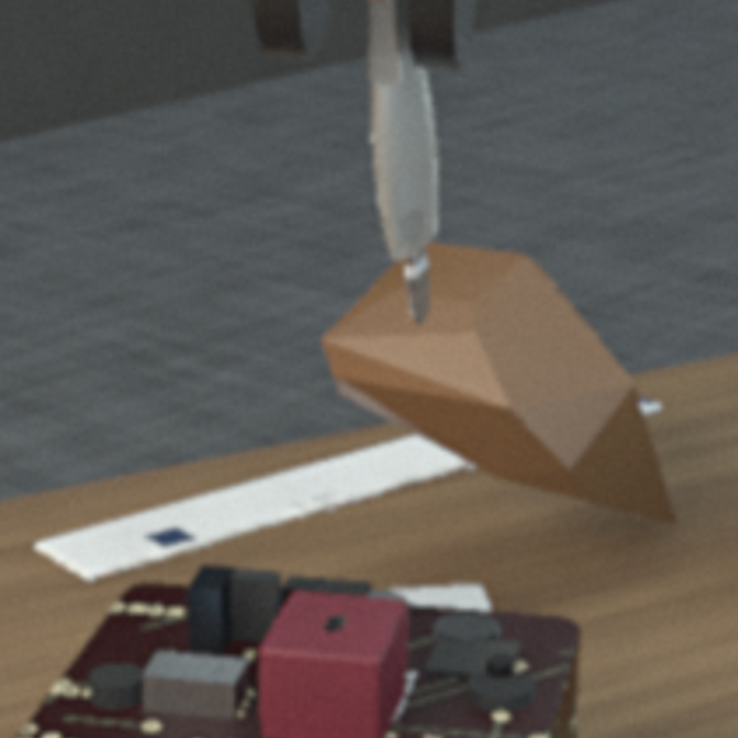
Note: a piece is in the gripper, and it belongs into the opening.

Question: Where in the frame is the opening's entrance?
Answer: x=335, y=623
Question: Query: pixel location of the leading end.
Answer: x=421, y=321
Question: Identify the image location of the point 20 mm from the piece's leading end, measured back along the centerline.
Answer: x=405, y=153
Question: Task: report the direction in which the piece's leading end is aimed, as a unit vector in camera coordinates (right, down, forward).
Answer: [0.07, 0.82, 0.58]
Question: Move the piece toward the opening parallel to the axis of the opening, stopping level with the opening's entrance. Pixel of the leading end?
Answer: x=420, y=565
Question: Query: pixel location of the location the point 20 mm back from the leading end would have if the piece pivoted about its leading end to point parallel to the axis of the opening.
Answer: x=423, y=142
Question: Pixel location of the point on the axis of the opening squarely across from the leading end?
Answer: x=332, y=367
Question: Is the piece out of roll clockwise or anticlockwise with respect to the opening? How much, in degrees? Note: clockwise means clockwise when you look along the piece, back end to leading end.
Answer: Hard to tell from this view: somewhere between 26 degrees clockwise and 20 degrees anticlockwise. I'd look again from closer, or from another side.
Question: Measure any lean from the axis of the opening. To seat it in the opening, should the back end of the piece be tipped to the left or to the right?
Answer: right
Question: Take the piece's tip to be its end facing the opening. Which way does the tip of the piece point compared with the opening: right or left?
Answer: Right
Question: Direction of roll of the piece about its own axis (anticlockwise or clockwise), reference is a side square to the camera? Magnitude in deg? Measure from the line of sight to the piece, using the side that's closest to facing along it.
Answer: Unclear from this view: probably between 54 degrees clockwise and 8 degrees clockwise. I'd look again from closer, or from another side.
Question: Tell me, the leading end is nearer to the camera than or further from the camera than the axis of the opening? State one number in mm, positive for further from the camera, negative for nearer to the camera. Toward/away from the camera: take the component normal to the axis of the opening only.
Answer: 15.8
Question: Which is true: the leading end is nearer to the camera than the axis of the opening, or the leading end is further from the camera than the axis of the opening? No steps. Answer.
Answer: further
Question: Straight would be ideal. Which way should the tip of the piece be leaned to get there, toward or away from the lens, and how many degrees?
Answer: Toward the lens, 9°
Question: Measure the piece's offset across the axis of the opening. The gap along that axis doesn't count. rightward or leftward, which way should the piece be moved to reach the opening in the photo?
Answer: leftward
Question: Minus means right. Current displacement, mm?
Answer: -9.6 mm
